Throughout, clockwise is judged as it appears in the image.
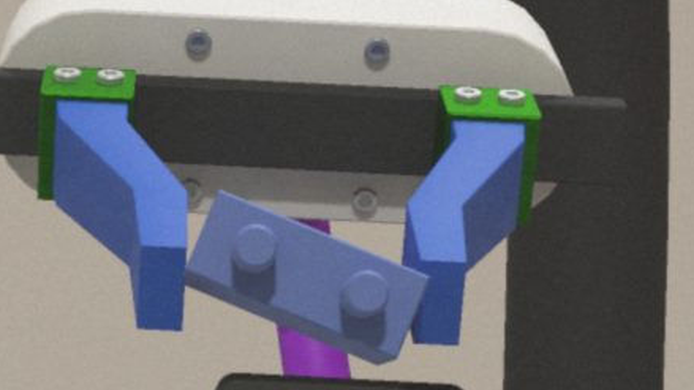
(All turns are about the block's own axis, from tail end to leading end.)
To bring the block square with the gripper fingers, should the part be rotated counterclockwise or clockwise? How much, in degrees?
Counterclockwise, 20 deg
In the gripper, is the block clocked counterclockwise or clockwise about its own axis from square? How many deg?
Clockwise, 20 deg
